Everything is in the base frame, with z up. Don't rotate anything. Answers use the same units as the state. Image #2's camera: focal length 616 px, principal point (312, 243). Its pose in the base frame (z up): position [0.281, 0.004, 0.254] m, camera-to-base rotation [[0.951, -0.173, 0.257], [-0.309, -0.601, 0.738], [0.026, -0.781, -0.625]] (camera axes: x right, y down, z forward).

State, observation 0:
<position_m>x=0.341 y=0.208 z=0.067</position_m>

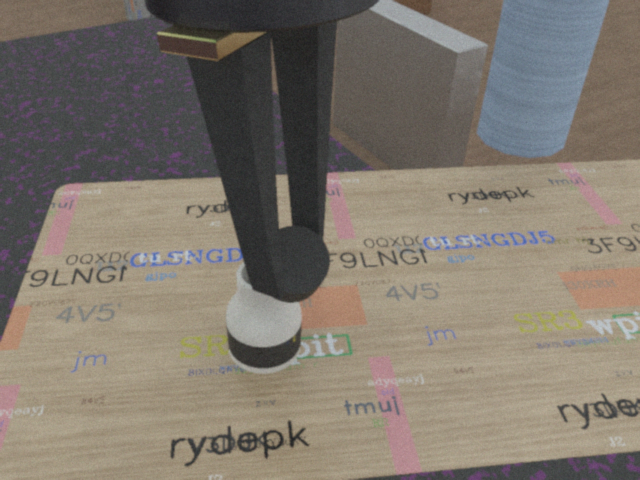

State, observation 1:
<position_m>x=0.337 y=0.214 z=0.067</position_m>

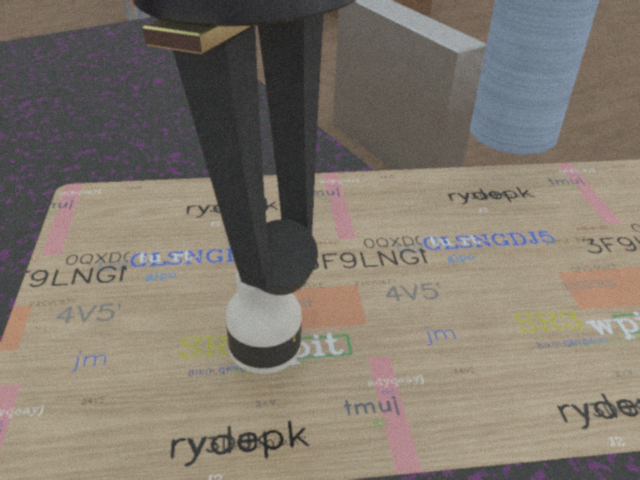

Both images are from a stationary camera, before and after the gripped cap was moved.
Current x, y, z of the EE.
x=0.337 y=0.214 z=0.067
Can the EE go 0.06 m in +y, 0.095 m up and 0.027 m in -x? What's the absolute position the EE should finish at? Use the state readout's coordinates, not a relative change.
x=0.310 y=0.274 z=0.162
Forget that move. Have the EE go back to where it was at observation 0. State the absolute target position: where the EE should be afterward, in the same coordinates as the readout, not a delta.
x=0.341 y=0.208 z=0.067
